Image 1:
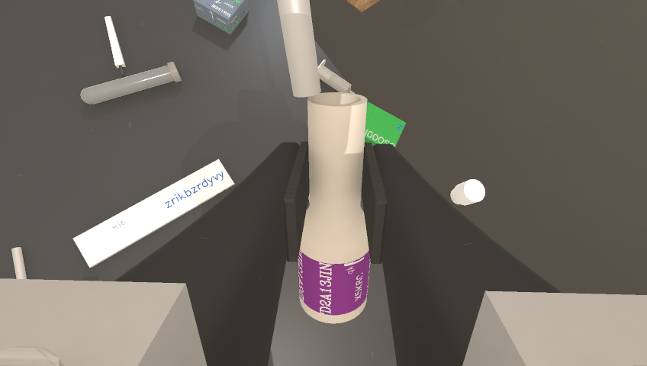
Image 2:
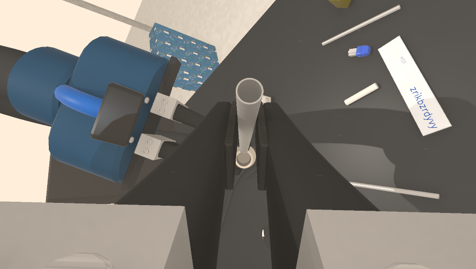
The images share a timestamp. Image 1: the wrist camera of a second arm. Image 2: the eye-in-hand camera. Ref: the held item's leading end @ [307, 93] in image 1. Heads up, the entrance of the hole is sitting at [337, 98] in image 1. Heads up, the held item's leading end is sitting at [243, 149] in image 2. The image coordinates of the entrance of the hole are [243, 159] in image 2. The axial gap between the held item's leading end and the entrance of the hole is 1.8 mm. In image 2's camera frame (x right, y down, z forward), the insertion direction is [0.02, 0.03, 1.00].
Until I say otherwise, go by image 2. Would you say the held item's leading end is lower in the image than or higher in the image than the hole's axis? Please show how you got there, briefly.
Tip at [243, 149], hole at [243, 159]
Gap along the axis ≈ 1.8 mm
Pushed straight in, it lands at [243, 149]
Its miss has a component of 9.6 px toward the top of the picture
Scale that way ≈ 1.23 px/mm
Offset = 9.6 / 1.23 = 7.8 mm
=> Higher
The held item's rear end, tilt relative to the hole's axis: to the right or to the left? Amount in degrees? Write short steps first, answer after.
Tip at [243, 149]
50 mm back along its center line: [244, 140]
If it were straight, that would be at [243, 151]
The difference has a component of 1.1 px to the right
At about 1.68 px/mm, that's 1.1 / 1.68 = 0.7 mm
Its rear end leans asin(0.7 / 50) = 1° that way, so its tip points to the left
=> Right, 1°
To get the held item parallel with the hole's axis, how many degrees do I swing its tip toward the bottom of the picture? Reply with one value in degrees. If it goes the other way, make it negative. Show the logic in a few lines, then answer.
Tip at [243, 149]
50 mm back along its center line: [244, 140]
If it were straight, that would be at [243, 151]
The difference has a component of 10.8 px toward the top of the picture
At about 1.68 px/mm, that's 10.8 / 1.68 = 6.4 mm
Its rear end leans asin(6.4 / 50) = 7° that way, so its tip points toward the bottom of the picture
=> -7
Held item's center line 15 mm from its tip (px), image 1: [296, 24]
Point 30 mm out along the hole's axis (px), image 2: [243, 161]
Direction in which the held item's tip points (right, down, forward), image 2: [0.00, 0.16, 0.99]
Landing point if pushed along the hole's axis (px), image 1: [307, 100]
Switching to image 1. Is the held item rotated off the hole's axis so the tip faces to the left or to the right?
Right
